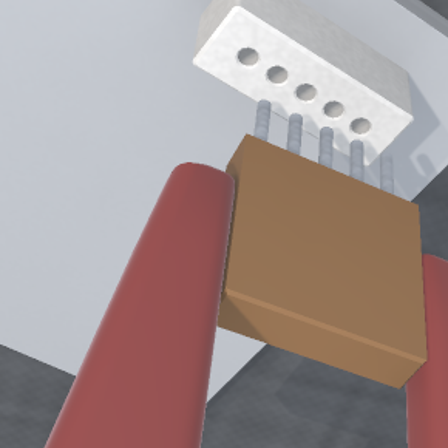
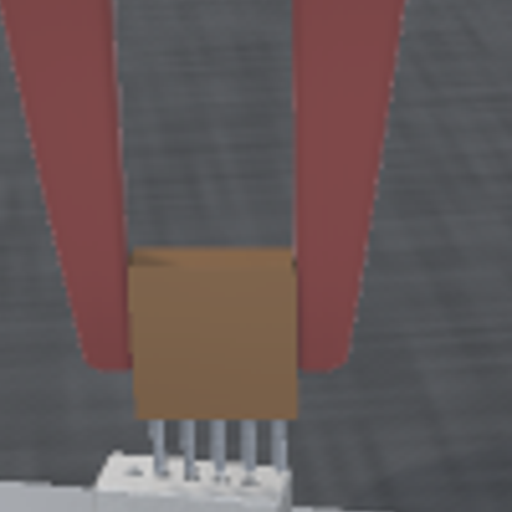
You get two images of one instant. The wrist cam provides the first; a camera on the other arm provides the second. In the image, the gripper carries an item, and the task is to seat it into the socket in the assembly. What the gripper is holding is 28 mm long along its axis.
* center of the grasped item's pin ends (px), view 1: (326, 131)
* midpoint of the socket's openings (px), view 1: (306, 93)
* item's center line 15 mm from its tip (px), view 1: (322, 233)
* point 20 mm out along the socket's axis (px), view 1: (303, 221)
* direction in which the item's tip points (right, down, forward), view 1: [-0.02, -0.68, 0.73]
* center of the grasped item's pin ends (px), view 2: (219, 470)
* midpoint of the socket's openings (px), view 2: (192, 476)
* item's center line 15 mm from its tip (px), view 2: (215, 359)
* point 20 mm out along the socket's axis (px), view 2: (187, 325)
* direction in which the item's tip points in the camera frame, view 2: [0.05, 0.88, 0.47]
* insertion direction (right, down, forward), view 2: [0.04, 0.91, 0.42]
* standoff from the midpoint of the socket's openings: 2.1 mm
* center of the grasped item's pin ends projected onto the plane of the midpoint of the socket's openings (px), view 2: (220, 485)
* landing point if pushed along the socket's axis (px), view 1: (326, 120)

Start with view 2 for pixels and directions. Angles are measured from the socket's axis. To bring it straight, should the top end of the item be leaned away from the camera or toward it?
Lean it 3 degrees away from the camera.

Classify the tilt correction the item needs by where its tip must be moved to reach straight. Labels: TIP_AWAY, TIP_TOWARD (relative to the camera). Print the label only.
TIP_TOWARD

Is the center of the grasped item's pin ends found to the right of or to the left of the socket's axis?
right

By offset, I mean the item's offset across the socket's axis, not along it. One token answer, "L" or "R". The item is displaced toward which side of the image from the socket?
R

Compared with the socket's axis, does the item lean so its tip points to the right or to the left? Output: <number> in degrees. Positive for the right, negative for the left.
1

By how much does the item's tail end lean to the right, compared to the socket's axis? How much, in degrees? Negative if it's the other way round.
-1

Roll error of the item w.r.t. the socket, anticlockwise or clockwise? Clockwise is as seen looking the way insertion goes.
anticlockwise

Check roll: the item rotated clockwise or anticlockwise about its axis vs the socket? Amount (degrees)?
9° anticlockwise
